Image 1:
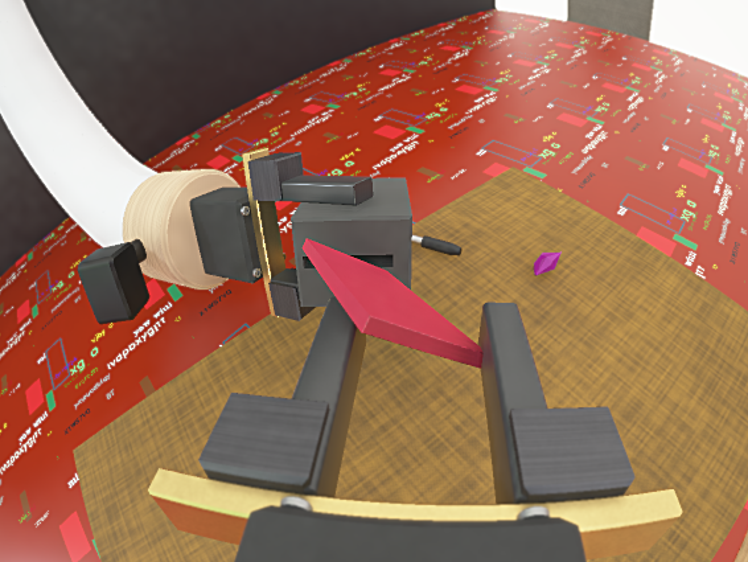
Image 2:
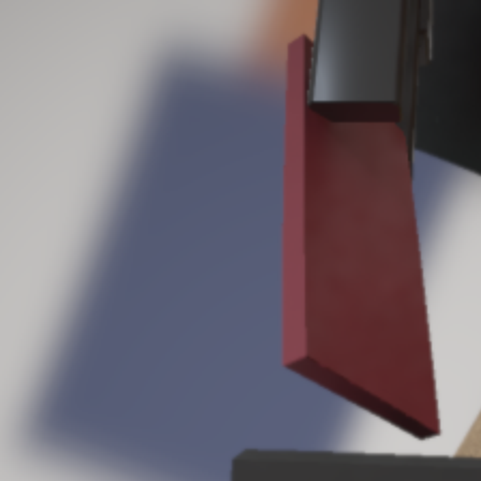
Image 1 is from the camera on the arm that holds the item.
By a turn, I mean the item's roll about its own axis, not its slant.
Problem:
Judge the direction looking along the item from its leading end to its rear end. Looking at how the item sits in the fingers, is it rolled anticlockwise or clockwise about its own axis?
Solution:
Anticlockwise
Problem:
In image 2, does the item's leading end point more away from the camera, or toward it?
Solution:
Toward
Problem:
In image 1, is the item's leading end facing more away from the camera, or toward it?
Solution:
Away
